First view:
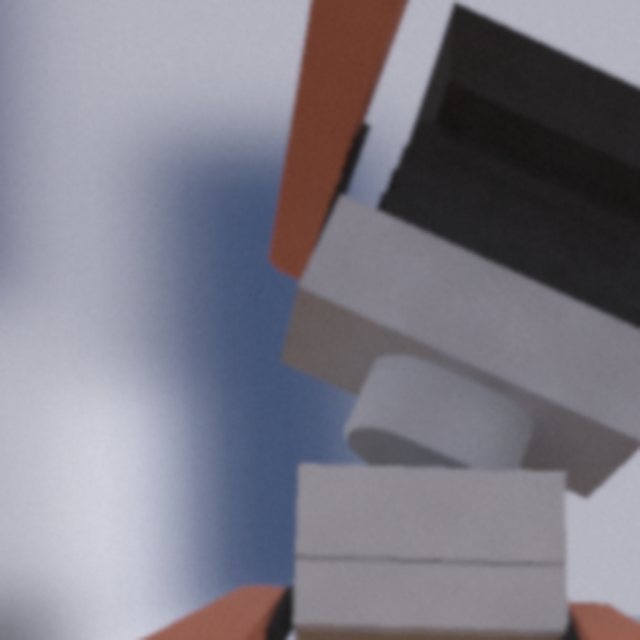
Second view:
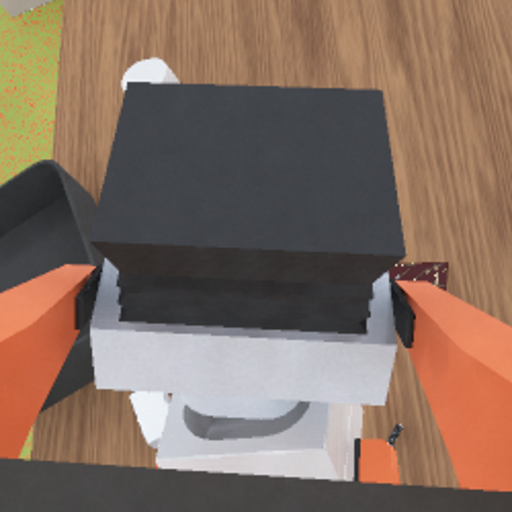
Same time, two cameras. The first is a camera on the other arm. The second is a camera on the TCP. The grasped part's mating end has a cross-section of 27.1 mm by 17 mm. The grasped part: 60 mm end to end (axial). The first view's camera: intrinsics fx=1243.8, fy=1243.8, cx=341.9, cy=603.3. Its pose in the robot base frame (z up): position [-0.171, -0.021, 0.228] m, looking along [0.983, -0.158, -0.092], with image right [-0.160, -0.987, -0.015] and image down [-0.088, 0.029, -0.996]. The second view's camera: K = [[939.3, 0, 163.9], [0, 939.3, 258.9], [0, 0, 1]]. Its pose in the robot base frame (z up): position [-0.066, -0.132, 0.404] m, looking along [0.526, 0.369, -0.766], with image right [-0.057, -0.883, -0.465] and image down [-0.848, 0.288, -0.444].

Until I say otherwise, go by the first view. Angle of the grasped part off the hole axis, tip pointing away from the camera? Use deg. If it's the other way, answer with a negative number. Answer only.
-5

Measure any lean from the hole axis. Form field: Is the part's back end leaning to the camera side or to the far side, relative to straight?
The back end leans 5° to the far side.

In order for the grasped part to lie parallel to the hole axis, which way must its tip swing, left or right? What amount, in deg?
21 deg right

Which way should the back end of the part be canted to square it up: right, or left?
It should be canted left.

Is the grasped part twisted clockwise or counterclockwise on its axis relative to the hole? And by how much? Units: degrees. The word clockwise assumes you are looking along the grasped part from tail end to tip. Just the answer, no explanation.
7 deg counterclockwise

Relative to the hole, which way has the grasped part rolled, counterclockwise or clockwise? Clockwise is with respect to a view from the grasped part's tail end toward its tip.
counterclockwise
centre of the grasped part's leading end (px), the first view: (423, 469)
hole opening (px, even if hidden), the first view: (423, 498)
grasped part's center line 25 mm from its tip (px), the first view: (480, 334)
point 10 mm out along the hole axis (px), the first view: (423, 436)
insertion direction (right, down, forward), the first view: [-0.02, 0.97, -0.24]
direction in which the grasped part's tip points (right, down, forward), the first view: [-0.38, 0.88, -0.27]
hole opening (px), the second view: (246, 402)
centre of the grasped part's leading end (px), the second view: (238, 388)
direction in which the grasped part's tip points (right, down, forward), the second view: [0.02, 0.75, 0.66]
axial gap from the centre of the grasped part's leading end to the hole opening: 5 mm
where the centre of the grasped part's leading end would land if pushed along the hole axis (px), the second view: (246, 401)
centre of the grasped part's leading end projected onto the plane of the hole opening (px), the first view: (423, 498)
